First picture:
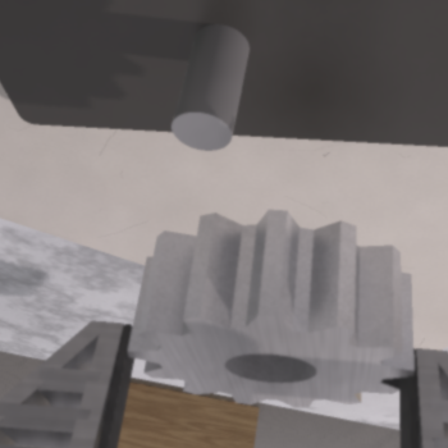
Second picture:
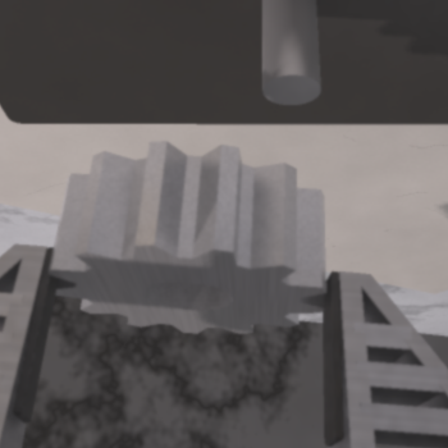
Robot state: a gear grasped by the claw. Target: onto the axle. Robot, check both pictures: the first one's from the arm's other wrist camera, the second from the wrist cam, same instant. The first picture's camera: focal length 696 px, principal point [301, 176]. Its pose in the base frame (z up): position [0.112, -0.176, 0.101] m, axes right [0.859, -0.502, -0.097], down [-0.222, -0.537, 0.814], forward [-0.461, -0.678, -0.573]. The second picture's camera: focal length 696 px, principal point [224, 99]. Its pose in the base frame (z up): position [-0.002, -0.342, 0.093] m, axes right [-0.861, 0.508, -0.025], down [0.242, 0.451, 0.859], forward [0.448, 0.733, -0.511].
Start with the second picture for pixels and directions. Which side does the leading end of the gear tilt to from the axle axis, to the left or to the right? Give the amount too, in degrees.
Right, 2°
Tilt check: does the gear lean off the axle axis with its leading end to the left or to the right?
Right
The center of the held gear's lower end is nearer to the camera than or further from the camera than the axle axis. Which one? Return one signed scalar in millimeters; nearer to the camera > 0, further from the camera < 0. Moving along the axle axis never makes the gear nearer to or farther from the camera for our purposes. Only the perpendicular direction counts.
4.2
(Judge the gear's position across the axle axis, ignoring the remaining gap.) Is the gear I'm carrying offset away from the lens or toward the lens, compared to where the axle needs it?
It's offset toward the lens.
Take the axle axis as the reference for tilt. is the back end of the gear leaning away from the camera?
no
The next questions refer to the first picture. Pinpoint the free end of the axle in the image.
[201, 132]
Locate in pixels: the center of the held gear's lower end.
[278, 275]
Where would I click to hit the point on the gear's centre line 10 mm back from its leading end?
[273, 337]
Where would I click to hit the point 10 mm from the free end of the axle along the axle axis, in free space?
[190, 179]
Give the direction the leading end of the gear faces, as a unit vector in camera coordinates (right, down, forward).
[0.06, -0.84, 0.54]
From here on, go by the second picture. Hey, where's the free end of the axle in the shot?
[291, 90]
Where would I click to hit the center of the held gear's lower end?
[196, 204]
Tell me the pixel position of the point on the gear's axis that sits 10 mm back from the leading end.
[190, 265]
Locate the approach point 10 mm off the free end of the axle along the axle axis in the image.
[293, 139]
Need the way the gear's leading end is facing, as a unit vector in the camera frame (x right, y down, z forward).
[0.06, -0.84, 0.54]
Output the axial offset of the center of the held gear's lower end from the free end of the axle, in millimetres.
23.9 mm
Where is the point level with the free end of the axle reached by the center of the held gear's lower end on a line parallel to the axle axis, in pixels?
[202, 77]
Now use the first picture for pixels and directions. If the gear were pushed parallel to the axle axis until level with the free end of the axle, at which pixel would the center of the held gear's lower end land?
[294, 153]
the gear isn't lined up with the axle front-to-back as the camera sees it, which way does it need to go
forward, toward the camera
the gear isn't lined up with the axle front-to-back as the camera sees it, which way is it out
back, away from the camera
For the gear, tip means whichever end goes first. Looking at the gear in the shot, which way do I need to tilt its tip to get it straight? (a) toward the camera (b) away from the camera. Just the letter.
b
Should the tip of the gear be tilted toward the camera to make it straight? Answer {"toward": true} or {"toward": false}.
{"toward": false}
